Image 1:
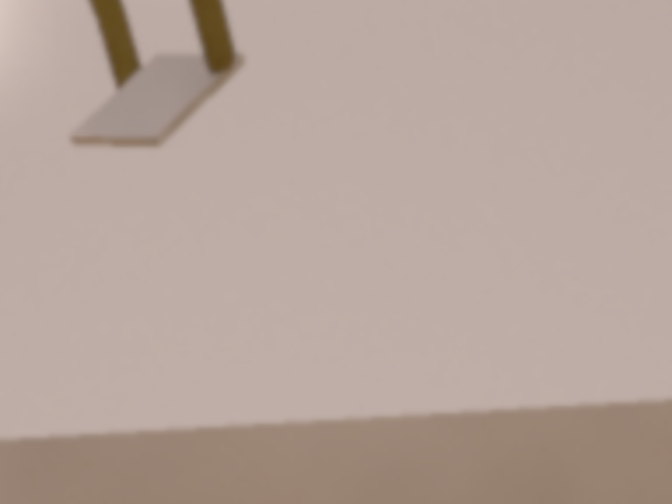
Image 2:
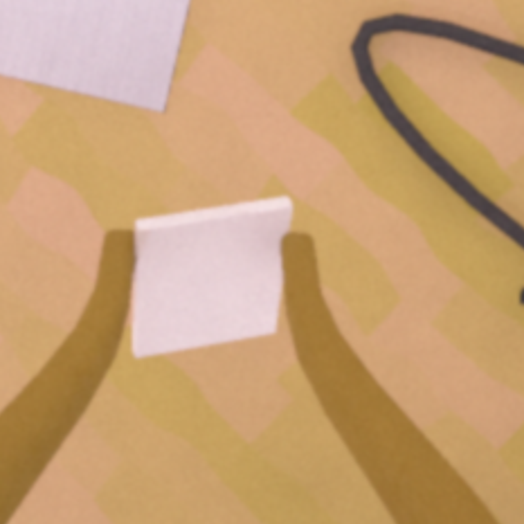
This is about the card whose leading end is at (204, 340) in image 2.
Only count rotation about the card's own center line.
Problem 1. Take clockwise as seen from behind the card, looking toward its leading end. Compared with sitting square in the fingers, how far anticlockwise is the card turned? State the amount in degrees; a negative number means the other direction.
15.2

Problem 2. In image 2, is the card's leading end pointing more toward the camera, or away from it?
away
